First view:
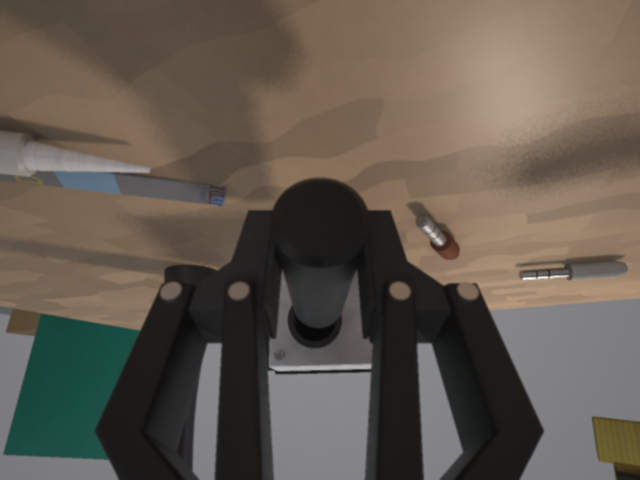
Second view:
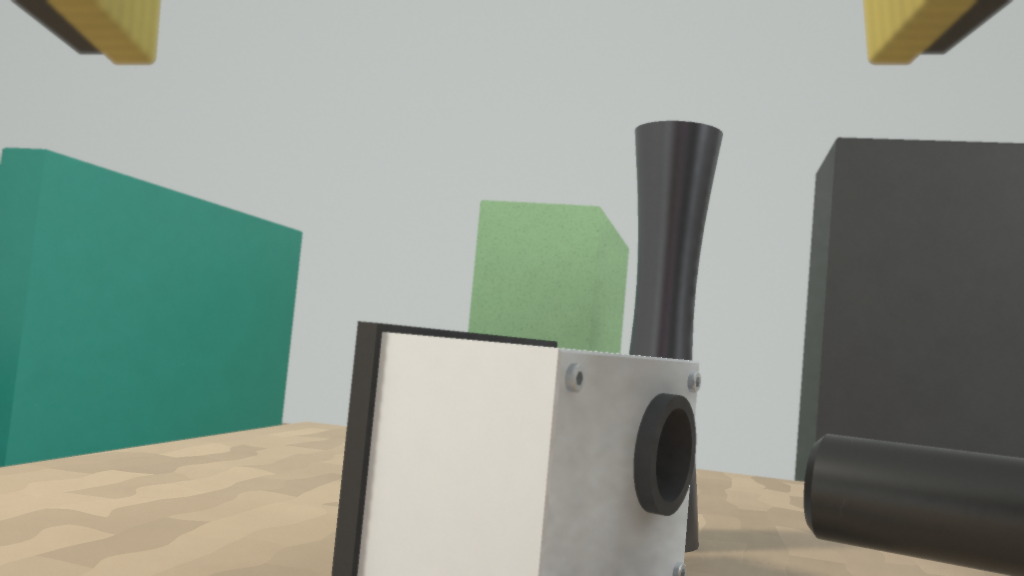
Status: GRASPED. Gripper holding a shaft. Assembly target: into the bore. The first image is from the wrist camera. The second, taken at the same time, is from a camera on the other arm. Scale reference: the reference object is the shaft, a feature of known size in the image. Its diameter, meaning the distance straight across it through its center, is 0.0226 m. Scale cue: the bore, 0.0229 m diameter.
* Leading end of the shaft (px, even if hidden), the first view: (318, 303)
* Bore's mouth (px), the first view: (314, 319)
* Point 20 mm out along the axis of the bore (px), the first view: (314, 312)
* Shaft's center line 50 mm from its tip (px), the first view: (319, 269)
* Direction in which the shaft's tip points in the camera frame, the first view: [-0.01, 0.37, 0.93]
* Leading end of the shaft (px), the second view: (814, 484)
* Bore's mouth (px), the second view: (674, 455)
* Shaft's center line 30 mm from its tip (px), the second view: (969, 508)
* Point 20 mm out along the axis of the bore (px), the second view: (756, 468)
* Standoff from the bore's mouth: 33 mm
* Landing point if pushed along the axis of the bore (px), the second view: (671, 461)
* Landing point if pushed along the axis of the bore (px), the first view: (318, 316)

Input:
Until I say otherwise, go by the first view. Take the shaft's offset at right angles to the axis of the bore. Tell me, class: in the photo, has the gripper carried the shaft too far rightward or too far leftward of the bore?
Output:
It has carried it too far rightward.

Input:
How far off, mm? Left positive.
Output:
-2 mm

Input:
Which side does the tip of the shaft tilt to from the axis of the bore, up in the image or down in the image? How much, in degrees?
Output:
0°

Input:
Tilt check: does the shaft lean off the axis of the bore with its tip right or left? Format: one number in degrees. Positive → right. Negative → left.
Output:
-1

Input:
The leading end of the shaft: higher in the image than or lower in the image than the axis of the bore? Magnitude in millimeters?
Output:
Higher, 1 mm

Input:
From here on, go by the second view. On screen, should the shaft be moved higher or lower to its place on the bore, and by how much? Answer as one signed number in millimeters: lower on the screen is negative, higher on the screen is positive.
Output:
+2 mm

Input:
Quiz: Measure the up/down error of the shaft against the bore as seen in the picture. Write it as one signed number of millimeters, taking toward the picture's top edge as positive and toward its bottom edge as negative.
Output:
-2 mm
